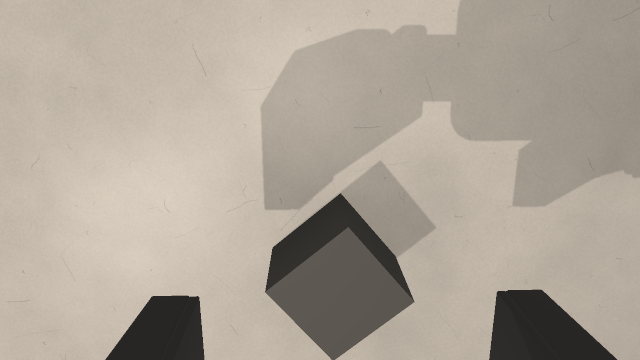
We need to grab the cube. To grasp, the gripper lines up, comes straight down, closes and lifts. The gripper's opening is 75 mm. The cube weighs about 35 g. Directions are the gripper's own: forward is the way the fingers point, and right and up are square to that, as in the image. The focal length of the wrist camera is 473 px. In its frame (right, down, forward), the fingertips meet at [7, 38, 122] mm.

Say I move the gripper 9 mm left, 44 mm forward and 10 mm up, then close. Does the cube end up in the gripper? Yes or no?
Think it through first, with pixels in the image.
Open fingertips: [201, 231] and [421, 228]
Their height above the table: 17 mm
Way in: clear.
The fingers overlap it by 17 mm from their tips.
They meet a corner or a slope.
That's too steep for friction to hold.
Answer: No
